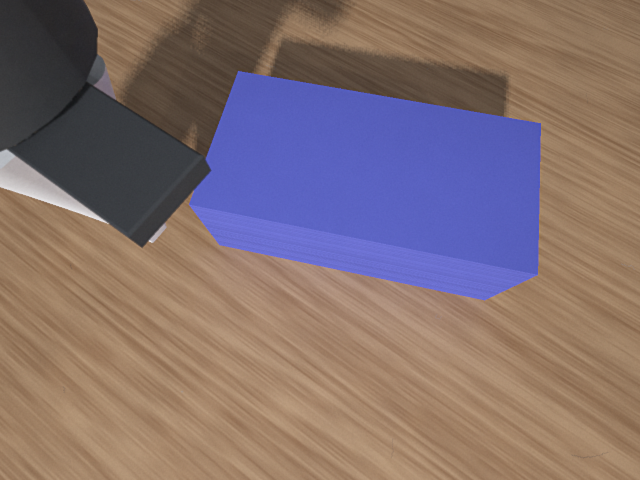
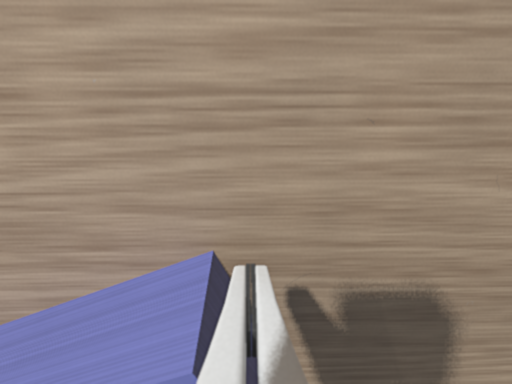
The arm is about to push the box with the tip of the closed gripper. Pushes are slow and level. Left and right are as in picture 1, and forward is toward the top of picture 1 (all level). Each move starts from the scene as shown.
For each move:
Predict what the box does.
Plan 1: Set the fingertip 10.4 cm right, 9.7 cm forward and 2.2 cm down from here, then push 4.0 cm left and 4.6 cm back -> It slides, and turns counterclockwise by about 20° (seen from above).
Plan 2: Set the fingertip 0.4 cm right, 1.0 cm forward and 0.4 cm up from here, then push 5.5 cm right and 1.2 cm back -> It slides, and turns counterclockwise by about 15° (seen from above).
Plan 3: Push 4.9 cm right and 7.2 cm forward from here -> It slides, and turns clockwise by about 15° (seen from above).
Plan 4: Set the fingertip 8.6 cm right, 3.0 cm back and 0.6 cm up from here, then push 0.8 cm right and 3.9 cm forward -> It slides along with almost no turn.
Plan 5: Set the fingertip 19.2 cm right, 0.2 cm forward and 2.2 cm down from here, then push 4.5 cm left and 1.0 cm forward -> It slides along with almost no turn.
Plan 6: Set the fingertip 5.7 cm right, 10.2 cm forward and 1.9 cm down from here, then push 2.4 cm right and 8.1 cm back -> It slides, and turns counterclockwise by about 30° (seen from above).
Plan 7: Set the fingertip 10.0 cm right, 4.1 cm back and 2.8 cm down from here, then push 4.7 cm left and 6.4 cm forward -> It slides, and turns clockwise by about 25° (seen from above).
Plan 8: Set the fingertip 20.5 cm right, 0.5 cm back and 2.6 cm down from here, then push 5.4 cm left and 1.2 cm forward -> It slides along with almost no turn.
